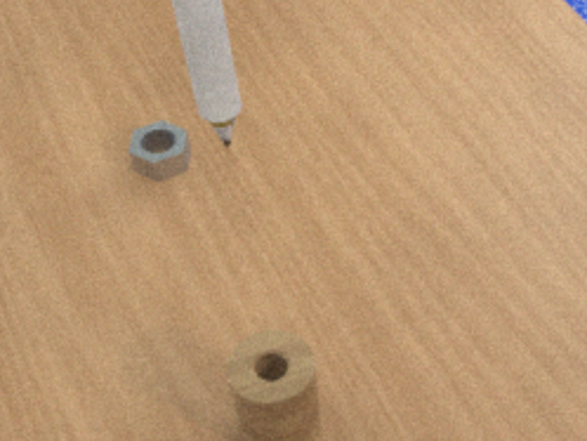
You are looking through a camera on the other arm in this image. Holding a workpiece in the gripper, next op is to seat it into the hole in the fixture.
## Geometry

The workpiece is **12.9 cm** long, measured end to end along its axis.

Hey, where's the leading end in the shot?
[227, 145]

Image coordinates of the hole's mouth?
[271, 365]

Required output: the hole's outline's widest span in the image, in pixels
33

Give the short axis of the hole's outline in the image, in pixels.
27

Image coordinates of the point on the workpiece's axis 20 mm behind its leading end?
[212, 73]

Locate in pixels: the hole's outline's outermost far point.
[268, 352]

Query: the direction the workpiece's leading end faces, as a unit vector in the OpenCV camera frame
[-0.02, 0.61, 0.80]

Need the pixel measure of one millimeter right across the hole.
3.7

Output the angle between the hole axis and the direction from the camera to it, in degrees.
34

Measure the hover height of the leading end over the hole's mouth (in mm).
85.2

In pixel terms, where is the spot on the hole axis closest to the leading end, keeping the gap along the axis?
[234, 142]

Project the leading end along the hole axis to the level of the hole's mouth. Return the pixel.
[266, 368]

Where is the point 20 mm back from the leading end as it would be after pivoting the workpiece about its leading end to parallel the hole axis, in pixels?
[215, 71]

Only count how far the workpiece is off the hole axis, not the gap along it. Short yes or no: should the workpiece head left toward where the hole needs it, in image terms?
No

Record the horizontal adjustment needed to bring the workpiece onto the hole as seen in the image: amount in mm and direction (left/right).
1.4 mm right

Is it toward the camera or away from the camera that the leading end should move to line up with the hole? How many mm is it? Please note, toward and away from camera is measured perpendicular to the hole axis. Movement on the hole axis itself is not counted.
0.8 mm away

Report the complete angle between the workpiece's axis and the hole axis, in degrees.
2
